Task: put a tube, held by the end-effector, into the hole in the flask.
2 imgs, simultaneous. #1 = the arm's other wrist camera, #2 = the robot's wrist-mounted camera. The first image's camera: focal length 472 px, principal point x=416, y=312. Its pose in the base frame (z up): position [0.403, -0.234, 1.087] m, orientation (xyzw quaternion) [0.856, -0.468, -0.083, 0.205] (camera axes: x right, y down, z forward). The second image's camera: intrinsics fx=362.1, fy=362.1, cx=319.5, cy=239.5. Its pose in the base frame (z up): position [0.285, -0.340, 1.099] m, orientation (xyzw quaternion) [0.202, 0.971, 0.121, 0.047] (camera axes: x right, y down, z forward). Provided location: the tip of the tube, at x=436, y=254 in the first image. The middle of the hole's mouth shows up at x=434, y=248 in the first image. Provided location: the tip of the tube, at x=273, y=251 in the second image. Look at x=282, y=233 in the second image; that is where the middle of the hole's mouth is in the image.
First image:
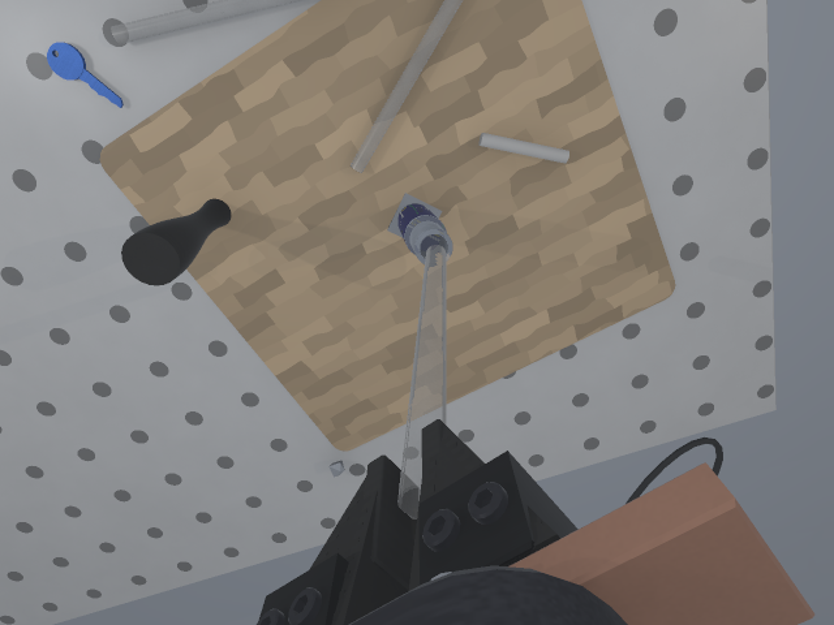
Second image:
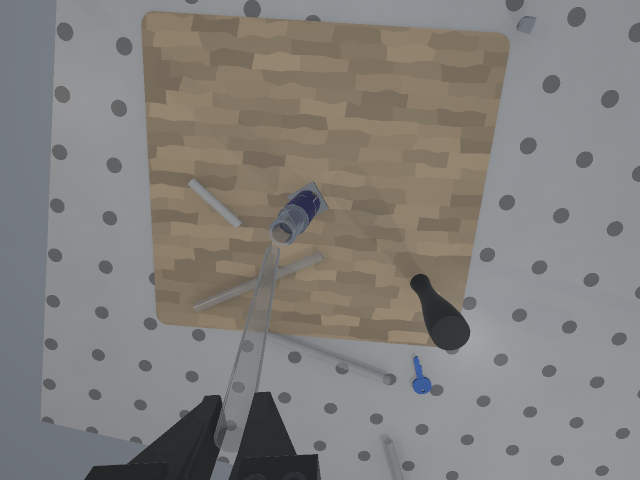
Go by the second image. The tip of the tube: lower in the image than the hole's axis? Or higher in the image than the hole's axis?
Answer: lower
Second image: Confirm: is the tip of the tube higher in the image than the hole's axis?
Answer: no
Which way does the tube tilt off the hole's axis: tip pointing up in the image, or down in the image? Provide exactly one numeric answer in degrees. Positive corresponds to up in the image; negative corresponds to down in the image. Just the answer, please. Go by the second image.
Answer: -1
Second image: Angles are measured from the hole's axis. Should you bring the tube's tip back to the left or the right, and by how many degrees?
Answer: The right, 11°
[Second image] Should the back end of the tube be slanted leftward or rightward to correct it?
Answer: It should be slanted leftward.
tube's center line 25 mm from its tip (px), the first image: x=435, y=272
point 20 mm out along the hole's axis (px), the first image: x=439, y=255
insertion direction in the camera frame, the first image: [-0.10, -0.33, 0.94]
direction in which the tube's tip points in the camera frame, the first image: [0.05, -0.44, 0.90]
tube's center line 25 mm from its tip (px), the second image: x=270, y=265
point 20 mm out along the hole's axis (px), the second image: x=275, y=241
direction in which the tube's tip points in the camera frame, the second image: [-0.05, -0.30, 0.95]
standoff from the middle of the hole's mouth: 29.7 mm
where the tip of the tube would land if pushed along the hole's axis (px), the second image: x=283, y=238
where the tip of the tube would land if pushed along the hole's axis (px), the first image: x=428, y=243
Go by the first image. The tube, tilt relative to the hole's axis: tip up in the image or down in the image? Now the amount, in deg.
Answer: 7° up
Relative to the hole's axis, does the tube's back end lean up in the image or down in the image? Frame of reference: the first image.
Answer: down
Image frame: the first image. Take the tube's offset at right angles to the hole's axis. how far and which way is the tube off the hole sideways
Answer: 3.2 mm left
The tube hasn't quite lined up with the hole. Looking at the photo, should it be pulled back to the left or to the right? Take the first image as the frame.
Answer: It should be pulled back to the right.
